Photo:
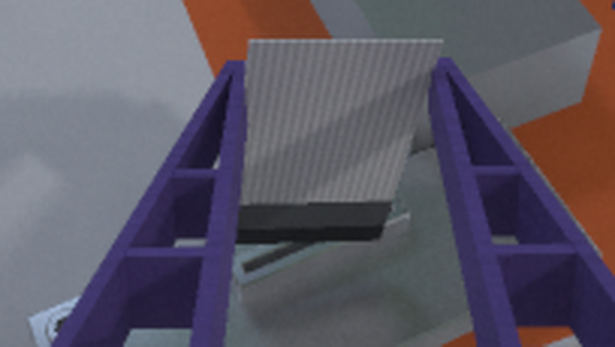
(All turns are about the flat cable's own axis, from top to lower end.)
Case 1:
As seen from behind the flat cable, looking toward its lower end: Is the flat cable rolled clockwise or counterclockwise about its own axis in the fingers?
counterclockwise
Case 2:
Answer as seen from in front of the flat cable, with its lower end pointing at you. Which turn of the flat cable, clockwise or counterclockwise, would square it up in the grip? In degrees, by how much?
8° counterclockwise
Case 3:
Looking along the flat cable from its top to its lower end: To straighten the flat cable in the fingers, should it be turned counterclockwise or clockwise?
clockwise
